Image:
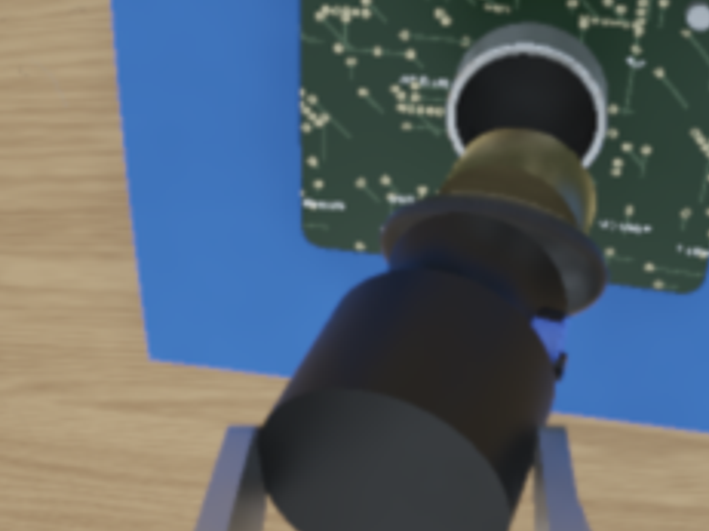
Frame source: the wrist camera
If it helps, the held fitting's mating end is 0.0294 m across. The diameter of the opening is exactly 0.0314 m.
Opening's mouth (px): (525, 120)
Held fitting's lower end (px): (524, 190)
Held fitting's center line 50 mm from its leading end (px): (452, 339)
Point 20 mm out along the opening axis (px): (518, 160)
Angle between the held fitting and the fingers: 17 degrees
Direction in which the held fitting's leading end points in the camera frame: [0.29, -0.65, 0.70]
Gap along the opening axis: 22.1 mm
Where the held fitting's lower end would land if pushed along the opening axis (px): (532, 144)
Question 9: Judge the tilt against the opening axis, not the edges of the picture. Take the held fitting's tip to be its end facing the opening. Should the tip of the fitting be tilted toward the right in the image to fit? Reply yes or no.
no
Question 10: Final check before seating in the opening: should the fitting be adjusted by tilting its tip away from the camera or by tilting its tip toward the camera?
It should be adjusted by tilting its tip 4° away from the camera.
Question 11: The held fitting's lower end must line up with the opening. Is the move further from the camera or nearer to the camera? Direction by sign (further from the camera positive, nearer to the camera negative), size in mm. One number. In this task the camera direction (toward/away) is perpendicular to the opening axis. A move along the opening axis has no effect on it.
-5.4
